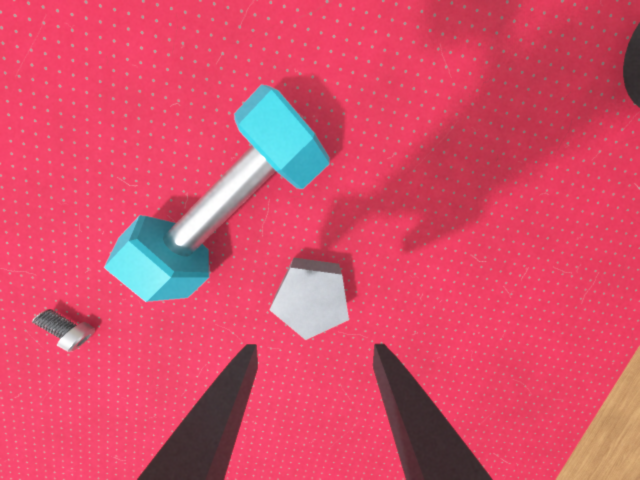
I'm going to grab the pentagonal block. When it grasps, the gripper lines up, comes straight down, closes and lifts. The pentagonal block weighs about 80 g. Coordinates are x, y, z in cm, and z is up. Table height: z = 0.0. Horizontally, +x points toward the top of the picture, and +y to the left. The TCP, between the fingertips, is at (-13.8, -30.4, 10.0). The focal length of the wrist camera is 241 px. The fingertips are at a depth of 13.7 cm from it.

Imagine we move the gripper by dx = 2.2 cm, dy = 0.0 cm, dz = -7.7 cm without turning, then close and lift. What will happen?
It's held firmly, and lifts cleanly.

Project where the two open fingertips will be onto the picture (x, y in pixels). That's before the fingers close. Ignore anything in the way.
(276, 269) and (353, 269)

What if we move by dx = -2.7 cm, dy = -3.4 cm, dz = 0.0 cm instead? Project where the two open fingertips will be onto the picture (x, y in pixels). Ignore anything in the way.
(318, 393) and (427, 392)

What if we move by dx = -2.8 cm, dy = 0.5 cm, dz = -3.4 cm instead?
(264, 355) and (354, 355)
